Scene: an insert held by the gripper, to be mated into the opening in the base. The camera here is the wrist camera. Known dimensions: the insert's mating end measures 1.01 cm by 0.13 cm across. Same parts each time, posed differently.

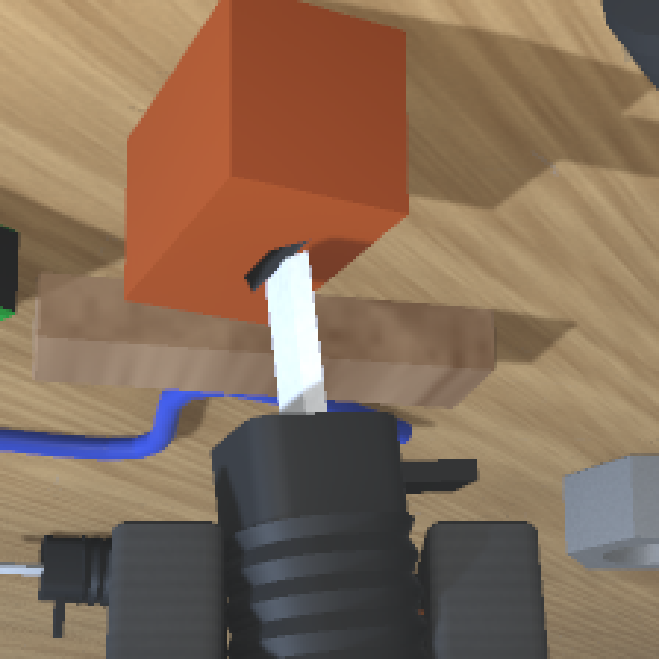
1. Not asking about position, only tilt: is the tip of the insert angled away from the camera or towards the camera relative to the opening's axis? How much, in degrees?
towards, 3.0 deg
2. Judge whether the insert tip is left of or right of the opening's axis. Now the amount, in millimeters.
right, 1.4 mm
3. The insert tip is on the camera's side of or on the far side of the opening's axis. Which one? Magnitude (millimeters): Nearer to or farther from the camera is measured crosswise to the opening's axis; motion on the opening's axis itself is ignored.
camera's side, 2.6 mm
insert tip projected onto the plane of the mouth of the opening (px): [282, 254]

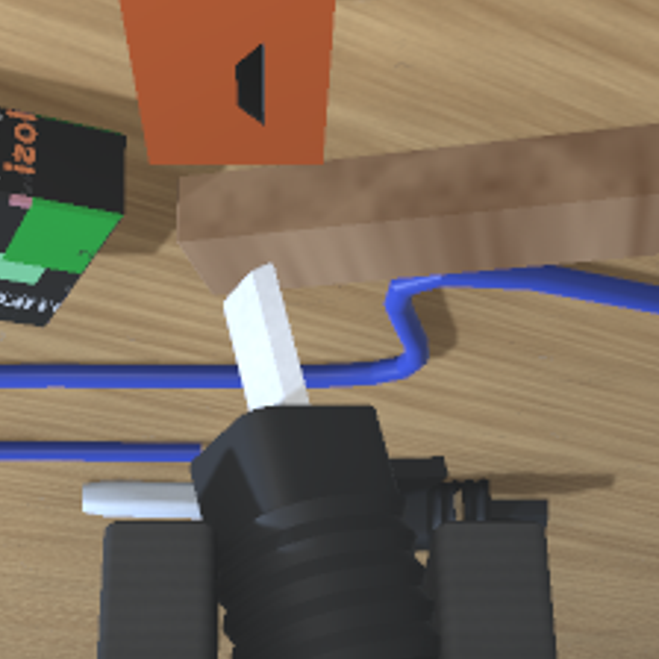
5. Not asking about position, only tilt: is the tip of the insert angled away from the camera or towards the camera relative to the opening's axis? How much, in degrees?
away, 4.0 deg
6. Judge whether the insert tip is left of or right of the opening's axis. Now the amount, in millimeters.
left, 0.7 mm
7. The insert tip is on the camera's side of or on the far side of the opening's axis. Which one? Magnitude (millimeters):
far side, 14.4 mm
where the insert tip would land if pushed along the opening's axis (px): [242, 165]

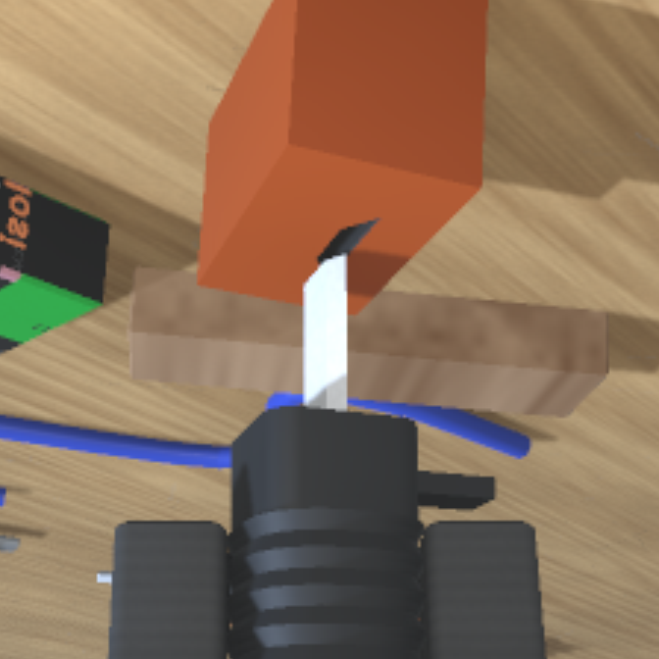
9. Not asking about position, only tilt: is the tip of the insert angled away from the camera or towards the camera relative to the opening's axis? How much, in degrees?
towards, 1.3 deg
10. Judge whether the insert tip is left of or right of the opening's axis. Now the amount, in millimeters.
left, 1.8 mm
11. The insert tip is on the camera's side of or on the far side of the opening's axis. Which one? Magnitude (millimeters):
far side, 4.5 mm
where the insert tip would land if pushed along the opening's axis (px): [321, 267]

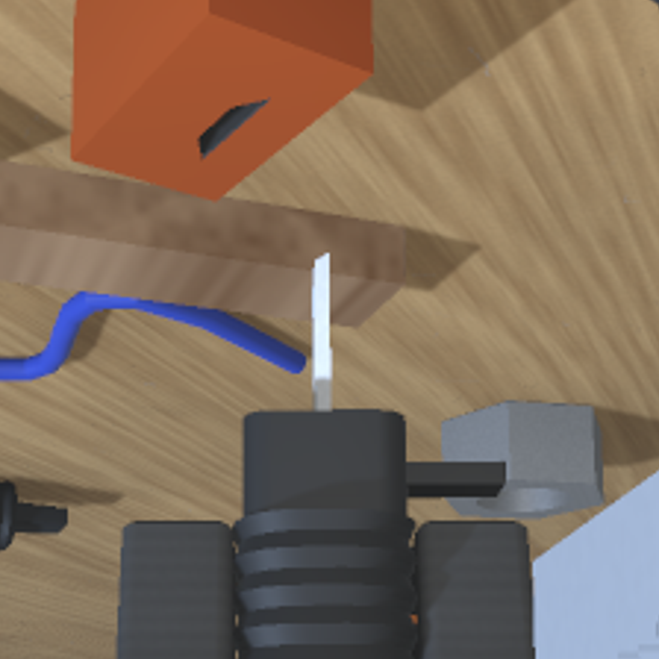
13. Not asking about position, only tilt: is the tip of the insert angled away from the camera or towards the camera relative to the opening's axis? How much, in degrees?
away, 0.1 deg
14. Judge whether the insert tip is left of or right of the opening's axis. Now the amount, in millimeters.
right, 9.4 mm
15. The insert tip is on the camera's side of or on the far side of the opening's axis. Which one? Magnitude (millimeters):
far side, 0.5 mm
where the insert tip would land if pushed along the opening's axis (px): [318, 129]

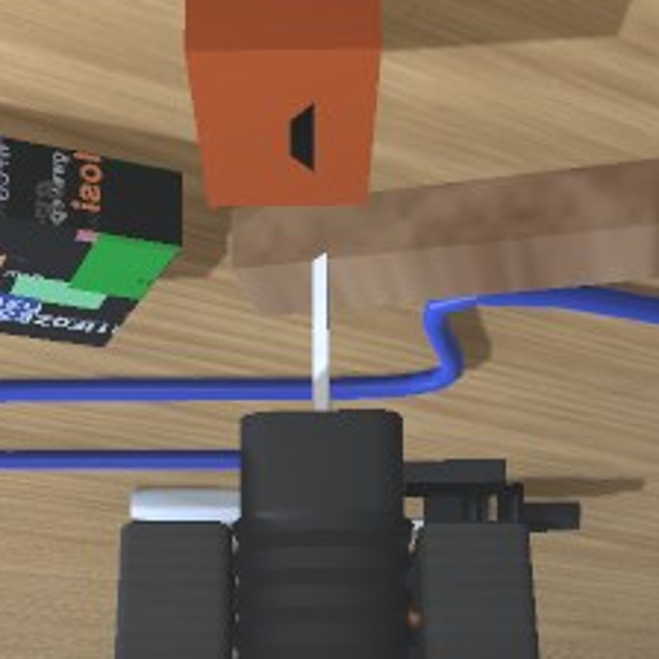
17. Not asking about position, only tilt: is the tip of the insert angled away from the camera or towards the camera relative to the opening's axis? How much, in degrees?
0.0 deg
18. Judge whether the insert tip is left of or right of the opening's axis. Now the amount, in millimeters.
right, 1.8 mm
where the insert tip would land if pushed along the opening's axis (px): [320, 138]

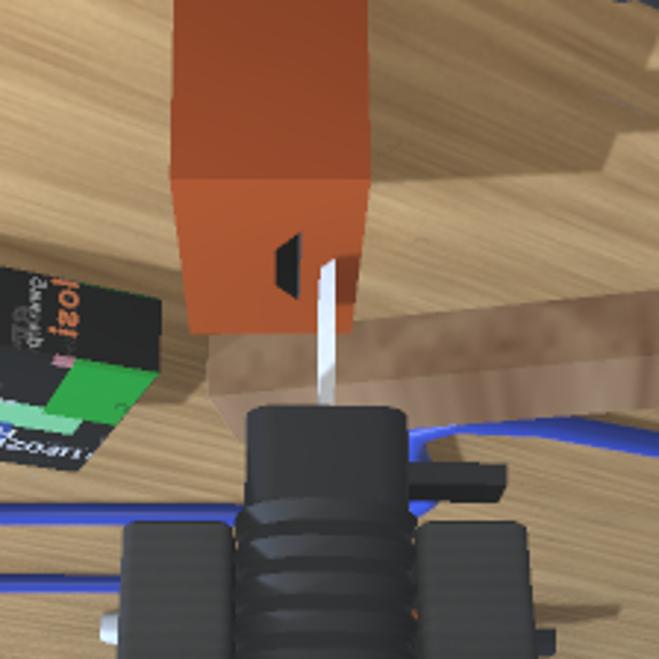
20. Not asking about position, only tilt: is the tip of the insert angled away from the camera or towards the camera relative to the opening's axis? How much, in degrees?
0.0 deg
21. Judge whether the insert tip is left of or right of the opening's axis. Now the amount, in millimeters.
right, 3.8 mm
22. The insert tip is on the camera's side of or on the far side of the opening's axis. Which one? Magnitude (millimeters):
far side, 2.9 mm
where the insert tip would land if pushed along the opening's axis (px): [326, 281]
